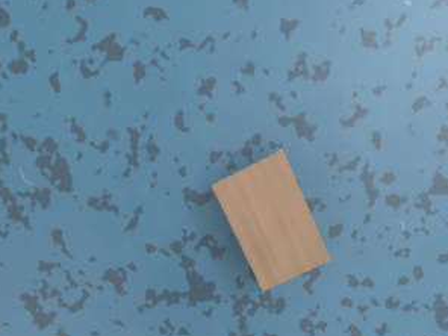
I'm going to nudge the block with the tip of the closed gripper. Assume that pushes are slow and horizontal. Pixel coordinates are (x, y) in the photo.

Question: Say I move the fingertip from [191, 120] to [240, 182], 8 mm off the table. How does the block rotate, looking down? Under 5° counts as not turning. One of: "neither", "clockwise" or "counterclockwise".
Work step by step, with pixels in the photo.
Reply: In the photo, it goes mostly down.
The center of mass is at [270, 221].
The push's line passes through the center of mass.
Pushing down, through the center of mass, slides it with almost no turn.
Answer: neither
